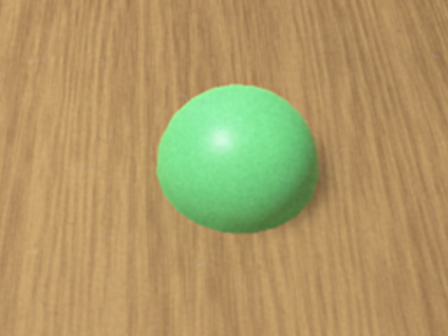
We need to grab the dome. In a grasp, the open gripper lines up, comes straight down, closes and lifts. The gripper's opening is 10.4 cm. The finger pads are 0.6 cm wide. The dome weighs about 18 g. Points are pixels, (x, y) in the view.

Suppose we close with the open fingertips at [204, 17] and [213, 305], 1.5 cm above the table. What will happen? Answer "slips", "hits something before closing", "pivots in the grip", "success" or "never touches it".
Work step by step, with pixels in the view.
Way in: clear.
The fingers overlap it by 0.8 cm from their tips.
They meet a corner or a slope.
That's too steep for friction to hold.
Answer: slips
